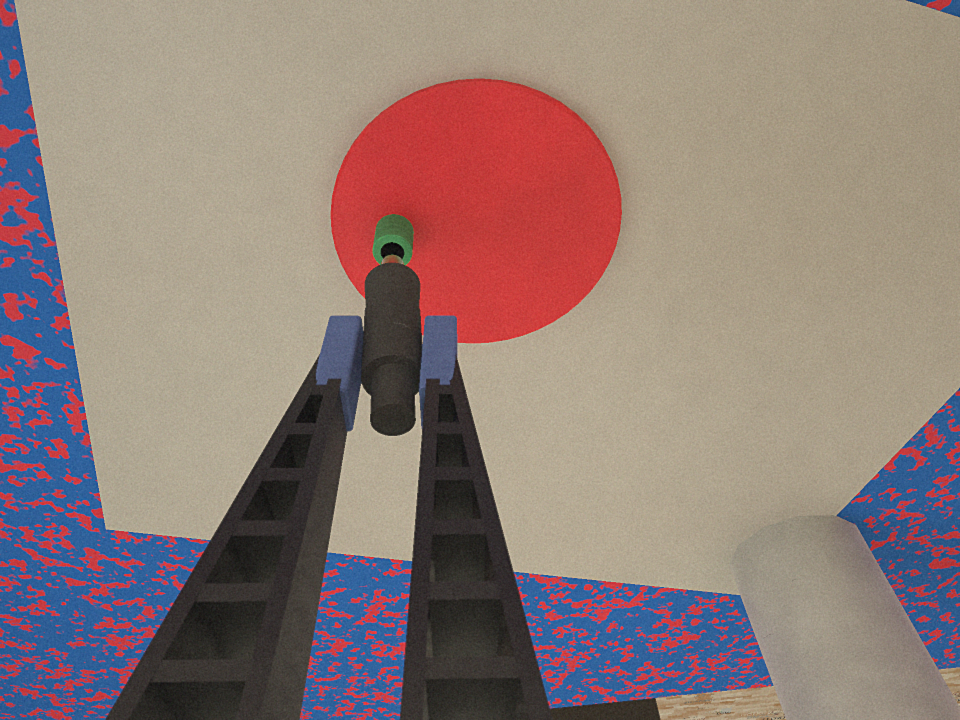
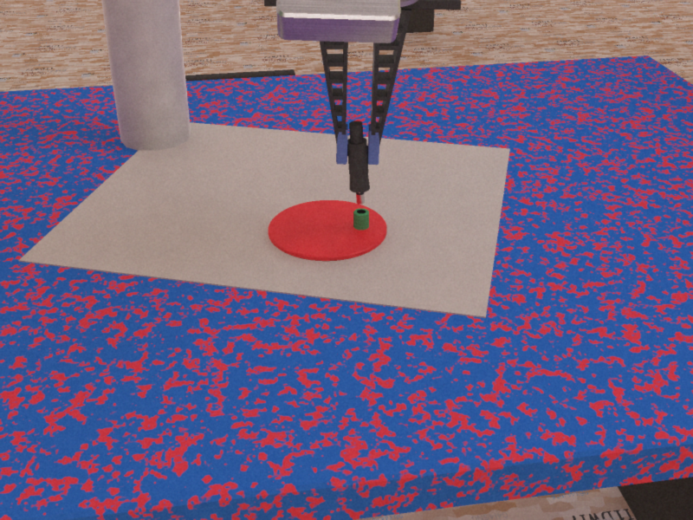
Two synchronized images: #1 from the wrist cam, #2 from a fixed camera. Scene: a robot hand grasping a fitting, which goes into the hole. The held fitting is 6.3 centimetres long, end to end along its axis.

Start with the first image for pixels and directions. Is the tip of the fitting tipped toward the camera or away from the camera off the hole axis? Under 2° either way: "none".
none
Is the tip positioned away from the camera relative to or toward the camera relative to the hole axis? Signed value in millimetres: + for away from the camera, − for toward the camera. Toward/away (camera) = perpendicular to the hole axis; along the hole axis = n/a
-2
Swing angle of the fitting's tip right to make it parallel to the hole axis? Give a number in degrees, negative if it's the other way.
3.2
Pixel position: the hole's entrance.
[392, 252]
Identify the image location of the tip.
[392, 263]
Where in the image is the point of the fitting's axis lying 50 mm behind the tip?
[392, 380]
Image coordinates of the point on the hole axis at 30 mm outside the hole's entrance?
[385, 312]
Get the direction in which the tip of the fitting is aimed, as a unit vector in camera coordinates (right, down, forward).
[-0.10, -0.64, 0.76]
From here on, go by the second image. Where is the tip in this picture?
[360, 202]
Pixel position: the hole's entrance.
[361, 211]
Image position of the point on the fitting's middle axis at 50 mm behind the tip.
[356, 139]
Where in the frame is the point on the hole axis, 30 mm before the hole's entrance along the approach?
[361, 175]
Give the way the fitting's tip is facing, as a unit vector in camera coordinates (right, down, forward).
[0.06, 0.85, 0.52]
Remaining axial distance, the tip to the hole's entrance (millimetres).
8 mm
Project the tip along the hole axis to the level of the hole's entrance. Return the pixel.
[360, 212]
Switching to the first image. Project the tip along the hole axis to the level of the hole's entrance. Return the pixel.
[394, 248]
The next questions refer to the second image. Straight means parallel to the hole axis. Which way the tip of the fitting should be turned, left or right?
It should be turned to the left.
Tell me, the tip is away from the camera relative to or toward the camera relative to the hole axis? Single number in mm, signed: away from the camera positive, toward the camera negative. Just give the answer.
-1
